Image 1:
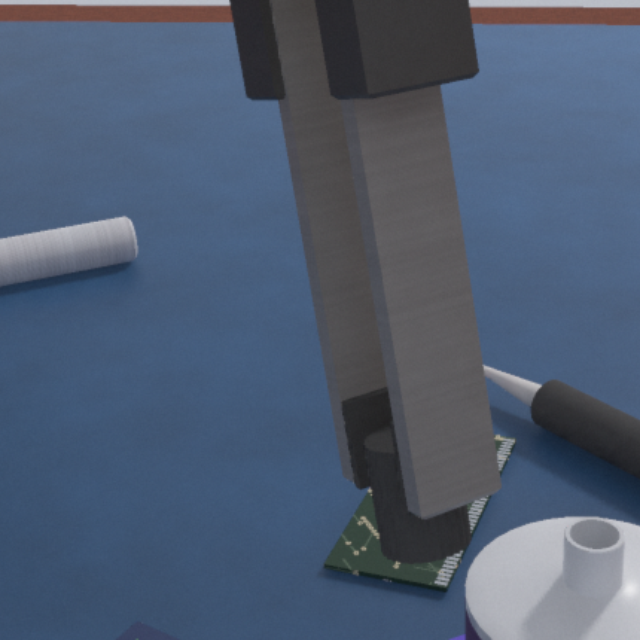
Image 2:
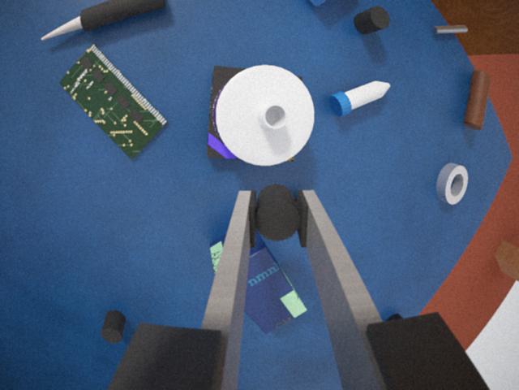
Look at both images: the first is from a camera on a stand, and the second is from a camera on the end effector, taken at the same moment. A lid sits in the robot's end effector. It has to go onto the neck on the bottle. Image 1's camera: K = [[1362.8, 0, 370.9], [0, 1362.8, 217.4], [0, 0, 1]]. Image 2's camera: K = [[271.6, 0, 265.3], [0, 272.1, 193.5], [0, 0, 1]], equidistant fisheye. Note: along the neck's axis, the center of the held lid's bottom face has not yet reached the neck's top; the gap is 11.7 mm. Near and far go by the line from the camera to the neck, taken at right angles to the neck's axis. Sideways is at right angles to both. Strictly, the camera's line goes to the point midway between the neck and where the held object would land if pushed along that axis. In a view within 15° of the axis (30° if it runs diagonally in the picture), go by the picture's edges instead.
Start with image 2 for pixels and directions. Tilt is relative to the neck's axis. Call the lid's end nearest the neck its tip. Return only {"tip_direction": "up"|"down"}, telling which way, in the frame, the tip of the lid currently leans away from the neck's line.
{"tip_direction": "up"}
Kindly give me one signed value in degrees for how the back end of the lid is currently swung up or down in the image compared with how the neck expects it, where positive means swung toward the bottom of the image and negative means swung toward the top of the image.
+8°
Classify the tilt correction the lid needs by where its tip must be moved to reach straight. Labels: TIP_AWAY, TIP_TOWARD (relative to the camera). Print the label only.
TIP_TOWARD
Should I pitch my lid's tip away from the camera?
No.
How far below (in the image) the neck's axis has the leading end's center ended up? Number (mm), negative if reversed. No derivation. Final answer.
+39.1
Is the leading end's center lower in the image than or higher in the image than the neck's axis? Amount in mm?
Lower, 39.1 mm
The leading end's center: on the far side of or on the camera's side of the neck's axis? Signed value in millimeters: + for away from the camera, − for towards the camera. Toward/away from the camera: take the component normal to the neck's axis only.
+19.8
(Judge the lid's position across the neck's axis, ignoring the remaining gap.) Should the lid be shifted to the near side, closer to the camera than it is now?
Yes
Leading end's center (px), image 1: (426, 543)
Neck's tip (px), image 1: (594, 534)
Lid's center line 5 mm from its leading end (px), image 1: (423, 522)
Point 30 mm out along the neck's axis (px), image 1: (599, 422)
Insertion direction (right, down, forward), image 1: [0.03, 0.92, 0.38]
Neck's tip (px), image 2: (275, 116)
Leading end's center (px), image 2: (275, 201)
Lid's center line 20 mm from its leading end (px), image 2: (277, 216)
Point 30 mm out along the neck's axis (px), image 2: (296, 117)
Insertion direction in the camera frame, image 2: [-0.26, -0.29, 0.92]
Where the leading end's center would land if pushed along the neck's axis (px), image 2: (269, 195)
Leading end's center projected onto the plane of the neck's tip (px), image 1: (427, 588)
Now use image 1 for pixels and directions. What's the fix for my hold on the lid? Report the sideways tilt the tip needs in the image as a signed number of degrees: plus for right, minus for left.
-9°
